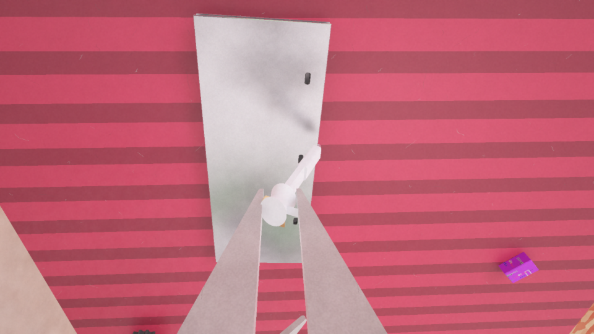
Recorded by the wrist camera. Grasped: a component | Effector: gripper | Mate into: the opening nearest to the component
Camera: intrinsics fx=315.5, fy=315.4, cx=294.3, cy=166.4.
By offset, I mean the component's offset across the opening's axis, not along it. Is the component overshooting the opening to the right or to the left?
right
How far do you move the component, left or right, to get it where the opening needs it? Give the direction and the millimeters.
14.3 mm left
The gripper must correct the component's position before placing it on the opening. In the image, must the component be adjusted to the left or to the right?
To the left
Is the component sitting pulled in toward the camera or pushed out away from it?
Pulled in toward the camera, 14.0 mm.
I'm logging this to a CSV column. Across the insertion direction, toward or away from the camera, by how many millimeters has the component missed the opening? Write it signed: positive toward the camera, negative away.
14.0
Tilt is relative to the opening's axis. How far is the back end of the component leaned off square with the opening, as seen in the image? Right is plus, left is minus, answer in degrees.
-22°
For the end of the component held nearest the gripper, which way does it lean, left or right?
left
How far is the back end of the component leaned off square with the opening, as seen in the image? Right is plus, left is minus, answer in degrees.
-22°
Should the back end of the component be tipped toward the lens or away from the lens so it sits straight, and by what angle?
Away from the lens, 7°
